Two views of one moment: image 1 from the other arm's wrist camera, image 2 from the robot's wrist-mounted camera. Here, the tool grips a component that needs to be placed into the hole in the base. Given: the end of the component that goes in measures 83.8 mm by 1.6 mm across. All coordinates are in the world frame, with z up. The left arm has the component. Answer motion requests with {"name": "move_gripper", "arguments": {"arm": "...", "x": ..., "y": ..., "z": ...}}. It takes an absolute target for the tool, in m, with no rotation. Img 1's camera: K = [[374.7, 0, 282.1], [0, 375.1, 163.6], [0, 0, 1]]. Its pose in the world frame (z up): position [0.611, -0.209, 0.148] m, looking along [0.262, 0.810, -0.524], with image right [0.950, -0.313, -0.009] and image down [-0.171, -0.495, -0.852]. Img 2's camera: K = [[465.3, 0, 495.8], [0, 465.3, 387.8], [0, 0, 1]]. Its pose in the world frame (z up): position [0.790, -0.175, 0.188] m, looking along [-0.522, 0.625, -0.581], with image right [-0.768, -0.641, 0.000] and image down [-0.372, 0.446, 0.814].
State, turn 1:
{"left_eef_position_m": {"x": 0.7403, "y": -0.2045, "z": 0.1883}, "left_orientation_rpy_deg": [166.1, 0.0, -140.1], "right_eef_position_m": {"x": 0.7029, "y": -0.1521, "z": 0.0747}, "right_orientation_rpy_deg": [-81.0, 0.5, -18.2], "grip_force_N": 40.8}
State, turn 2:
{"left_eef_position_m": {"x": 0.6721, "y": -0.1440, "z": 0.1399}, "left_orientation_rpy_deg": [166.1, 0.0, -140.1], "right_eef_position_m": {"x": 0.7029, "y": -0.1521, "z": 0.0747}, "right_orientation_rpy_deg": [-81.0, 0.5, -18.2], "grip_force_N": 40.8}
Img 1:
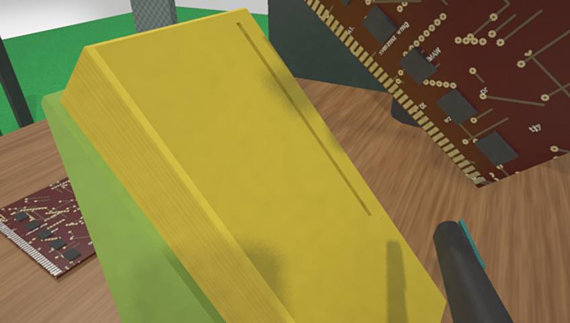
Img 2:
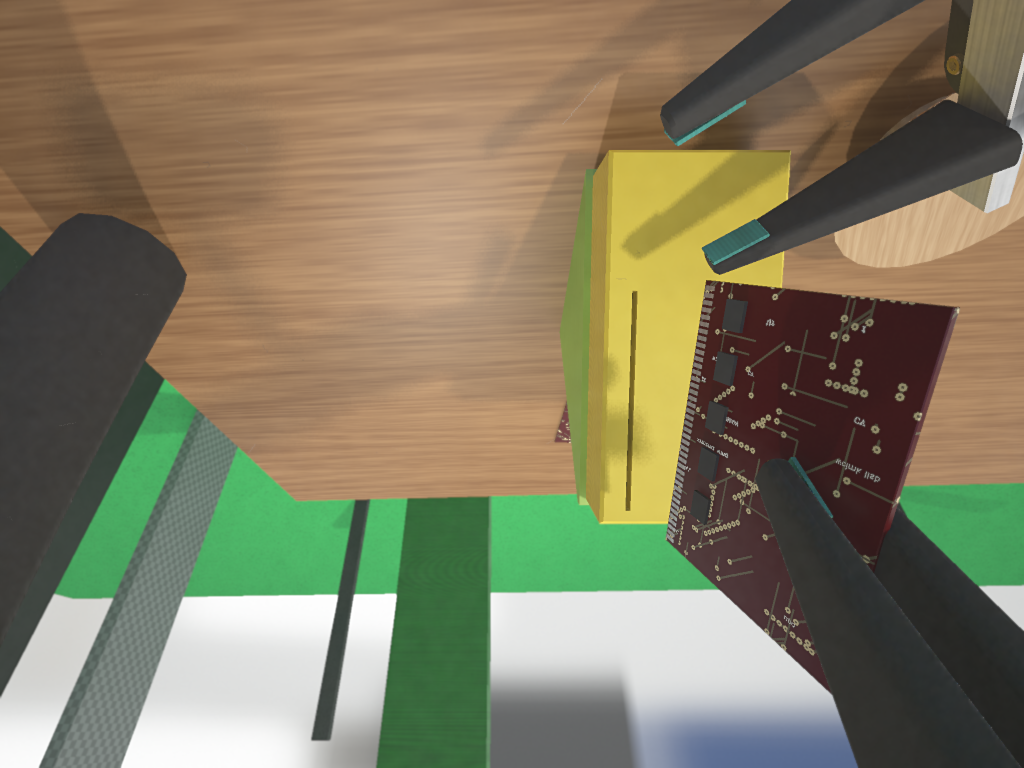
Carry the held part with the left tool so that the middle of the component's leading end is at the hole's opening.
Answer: {"name": "move_gripper", "arguments": {"arm": "left", "x": 0.6609, "y": -0.1201, "z": 0.1167}}
